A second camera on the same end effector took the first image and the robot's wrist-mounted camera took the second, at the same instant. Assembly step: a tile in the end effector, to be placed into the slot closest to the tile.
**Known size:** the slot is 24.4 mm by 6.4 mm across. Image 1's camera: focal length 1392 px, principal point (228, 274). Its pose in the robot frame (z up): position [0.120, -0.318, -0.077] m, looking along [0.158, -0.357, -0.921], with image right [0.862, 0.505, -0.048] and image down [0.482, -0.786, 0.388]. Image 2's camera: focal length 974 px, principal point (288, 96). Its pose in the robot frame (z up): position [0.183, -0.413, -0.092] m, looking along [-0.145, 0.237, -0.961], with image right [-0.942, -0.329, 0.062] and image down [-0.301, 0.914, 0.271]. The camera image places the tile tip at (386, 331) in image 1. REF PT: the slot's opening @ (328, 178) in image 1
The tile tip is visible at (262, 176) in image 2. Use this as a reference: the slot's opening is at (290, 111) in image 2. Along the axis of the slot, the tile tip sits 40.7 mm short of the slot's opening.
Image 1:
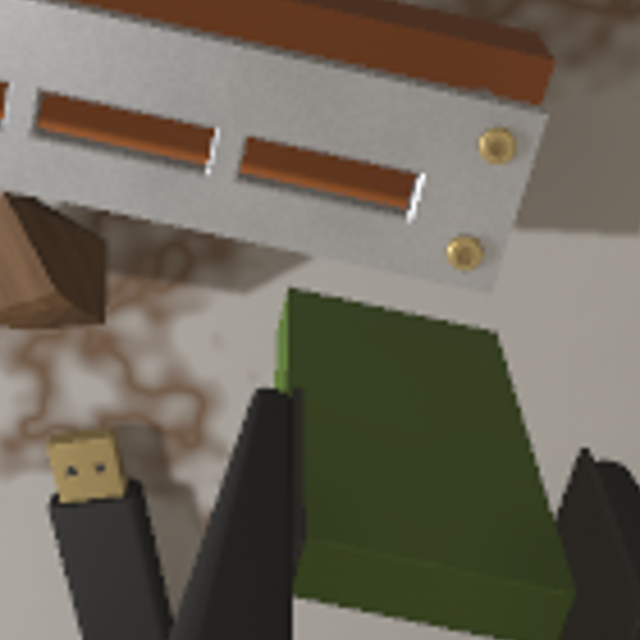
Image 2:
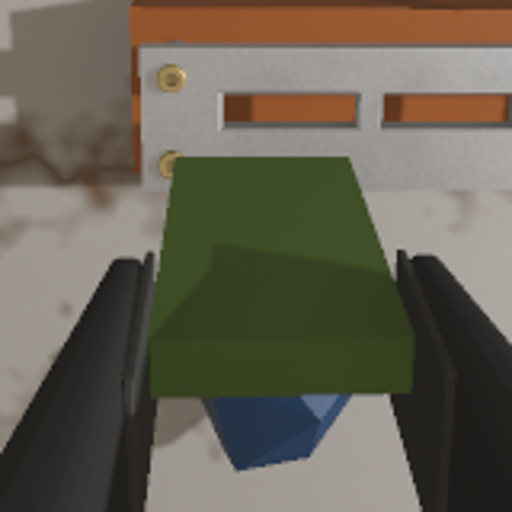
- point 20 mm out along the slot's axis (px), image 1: (331, 230)
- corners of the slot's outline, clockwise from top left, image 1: (247, 137), (420, 175), (408, 218), (237, 180)
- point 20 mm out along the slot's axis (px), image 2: (298, 147)
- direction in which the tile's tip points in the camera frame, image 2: [-0.06, -0.27, 0.96]
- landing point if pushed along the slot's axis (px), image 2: (253, 96)
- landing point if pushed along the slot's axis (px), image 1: (369, 207)
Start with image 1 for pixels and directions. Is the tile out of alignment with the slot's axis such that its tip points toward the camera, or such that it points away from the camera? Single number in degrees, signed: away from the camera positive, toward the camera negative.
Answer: 0
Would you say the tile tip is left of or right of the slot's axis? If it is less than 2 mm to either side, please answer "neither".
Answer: right
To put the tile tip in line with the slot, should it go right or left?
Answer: left
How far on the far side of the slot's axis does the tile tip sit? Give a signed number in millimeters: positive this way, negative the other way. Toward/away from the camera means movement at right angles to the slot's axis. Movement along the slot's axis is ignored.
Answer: 4.8
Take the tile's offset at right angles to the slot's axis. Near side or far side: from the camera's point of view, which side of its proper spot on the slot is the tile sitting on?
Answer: Far side
